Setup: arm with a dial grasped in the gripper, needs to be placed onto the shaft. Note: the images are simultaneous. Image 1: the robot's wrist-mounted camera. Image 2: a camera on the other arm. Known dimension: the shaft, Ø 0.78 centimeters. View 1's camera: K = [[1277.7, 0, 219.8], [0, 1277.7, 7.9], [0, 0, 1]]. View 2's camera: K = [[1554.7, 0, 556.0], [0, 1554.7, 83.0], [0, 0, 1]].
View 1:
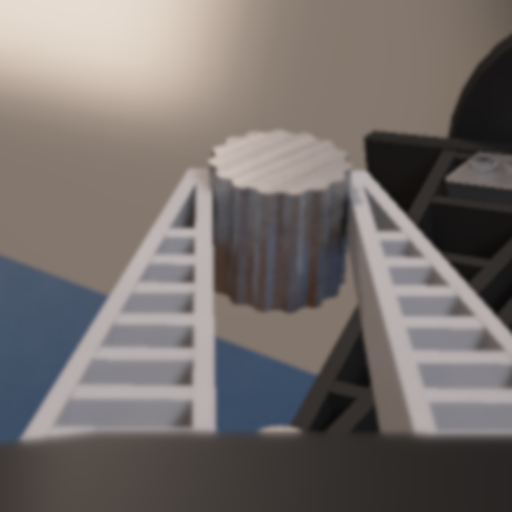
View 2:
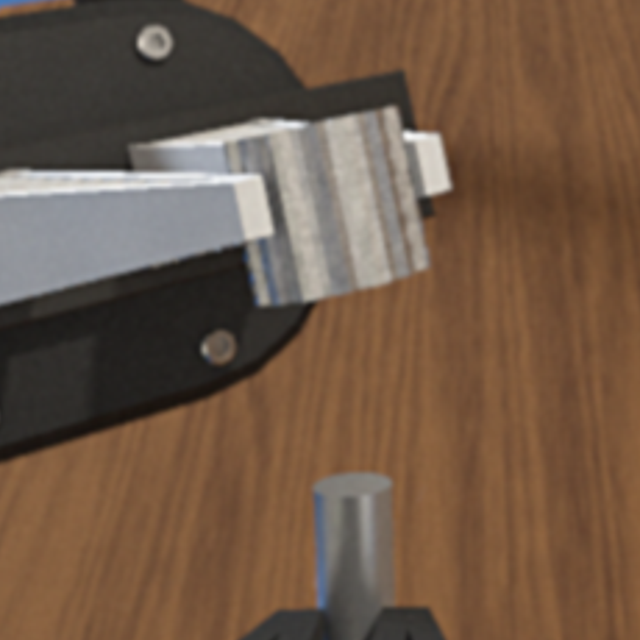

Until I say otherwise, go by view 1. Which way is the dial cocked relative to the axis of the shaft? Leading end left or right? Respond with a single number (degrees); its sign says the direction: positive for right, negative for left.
-7

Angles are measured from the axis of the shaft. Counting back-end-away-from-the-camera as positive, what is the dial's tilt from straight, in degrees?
-8 degrees

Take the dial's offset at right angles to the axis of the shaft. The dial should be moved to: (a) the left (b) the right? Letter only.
a

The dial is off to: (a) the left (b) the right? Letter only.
b

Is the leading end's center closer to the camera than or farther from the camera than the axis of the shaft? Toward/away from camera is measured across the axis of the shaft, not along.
Farther

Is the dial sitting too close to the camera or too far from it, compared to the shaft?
Too far
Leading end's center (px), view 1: (275, 274)
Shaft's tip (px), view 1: (277, 442)
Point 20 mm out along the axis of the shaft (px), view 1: (261, 293)
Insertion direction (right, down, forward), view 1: [0.10, 0.97, 0.20]
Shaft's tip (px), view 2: (352, 484)
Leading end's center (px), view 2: (344, 283)
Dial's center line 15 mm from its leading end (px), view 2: (312, 131)
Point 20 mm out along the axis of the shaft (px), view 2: (346, 285)
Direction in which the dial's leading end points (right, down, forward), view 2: [0.20, 0.98, 0.01]
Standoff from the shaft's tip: 20.9 mm
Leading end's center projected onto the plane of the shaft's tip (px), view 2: (350, 496)
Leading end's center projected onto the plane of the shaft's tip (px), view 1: (291, 427)

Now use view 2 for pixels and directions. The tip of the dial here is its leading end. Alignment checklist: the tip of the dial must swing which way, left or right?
left

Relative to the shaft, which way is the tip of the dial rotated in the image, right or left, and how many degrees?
Right, 10 degrees

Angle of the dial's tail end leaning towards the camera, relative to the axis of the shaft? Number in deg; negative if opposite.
-4

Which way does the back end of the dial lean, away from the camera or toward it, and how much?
Away from the camera, 4 degrees.
